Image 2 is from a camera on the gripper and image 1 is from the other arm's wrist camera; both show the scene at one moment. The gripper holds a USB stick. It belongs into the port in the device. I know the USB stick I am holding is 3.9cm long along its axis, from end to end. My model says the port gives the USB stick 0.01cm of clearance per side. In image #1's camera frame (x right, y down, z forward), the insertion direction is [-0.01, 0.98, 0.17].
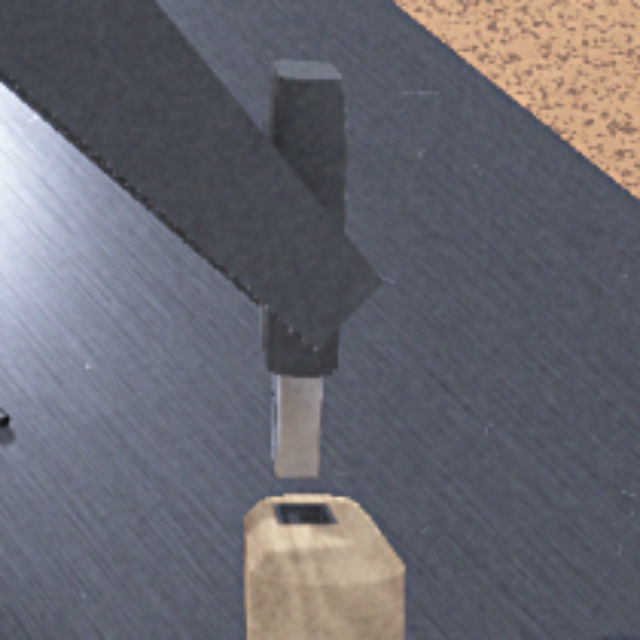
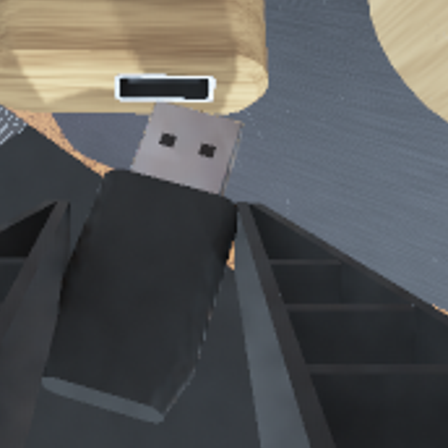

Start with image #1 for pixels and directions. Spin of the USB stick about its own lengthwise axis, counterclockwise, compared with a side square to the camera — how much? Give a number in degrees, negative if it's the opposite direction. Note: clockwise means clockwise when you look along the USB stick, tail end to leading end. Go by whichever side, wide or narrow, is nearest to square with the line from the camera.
4
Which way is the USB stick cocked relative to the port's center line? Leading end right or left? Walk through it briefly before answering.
Leading end at (293, 456)
30 mm back along its center line: (303, 170)
If it were straight, that would be at (292, 166)
The difference has a component of 10.3 px right
At about 10.06 px/mm, that's 10.3 / 10.06 = 1.0 mm
Its tail end leans asin(1.0 / 30) = 2° that way, so its leading end points left
Final answer: left
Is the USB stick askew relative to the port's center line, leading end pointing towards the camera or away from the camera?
away
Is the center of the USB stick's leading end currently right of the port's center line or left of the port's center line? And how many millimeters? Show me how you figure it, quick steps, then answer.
Leading end at (293, 456), port at (303, 514)
Gap along the axis ≈ 5.5 mm
Pushed straight in, it lands at (294, 506)
Its miss has a component of 9.6 px left
Scale that way ≈ 9.44 px/mm
Offset = 9.6 / 9.44 = 1.0 mm
Final answer: left, 1.0 mm
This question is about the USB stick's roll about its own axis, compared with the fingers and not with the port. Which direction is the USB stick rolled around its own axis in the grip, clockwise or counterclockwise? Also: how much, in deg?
0°
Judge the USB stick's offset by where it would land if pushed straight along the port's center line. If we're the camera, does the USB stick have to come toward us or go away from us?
toward us
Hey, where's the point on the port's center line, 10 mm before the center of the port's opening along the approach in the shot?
(303, 418)
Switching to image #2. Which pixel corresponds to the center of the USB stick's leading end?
(199, 119)
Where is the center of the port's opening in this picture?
(164, 88)
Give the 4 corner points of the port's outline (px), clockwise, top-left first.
(118, 77), (209, 78), (208, 98), (120, 97)
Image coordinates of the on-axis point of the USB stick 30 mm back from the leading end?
(127, 325)
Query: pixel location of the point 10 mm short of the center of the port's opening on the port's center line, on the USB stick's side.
(163, 150)
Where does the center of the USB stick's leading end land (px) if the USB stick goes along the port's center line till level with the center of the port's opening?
(199, 85)
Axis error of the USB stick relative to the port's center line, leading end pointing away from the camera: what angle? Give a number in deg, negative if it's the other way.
-1
